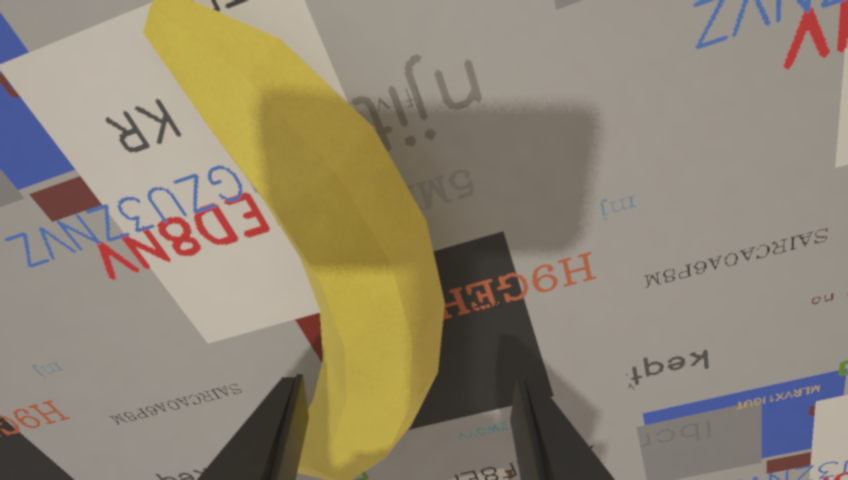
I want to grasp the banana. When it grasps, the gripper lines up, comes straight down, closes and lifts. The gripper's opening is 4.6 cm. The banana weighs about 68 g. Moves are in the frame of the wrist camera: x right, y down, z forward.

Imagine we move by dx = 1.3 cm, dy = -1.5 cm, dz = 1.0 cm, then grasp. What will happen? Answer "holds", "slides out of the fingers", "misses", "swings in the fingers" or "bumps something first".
bumps something first

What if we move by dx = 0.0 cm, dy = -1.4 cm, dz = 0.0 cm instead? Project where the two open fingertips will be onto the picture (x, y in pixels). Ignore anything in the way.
(307, 332) and (512, 335)

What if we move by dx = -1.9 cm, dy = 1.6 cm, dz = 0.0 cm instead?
(222, 467) and (429, 468)

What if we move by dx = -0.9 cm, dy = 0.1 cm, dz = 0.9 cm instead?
(277, 389) and (468, 391)

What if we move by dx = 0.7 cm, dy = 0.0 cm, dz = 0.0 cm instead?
(336, 395) and (542, 398)
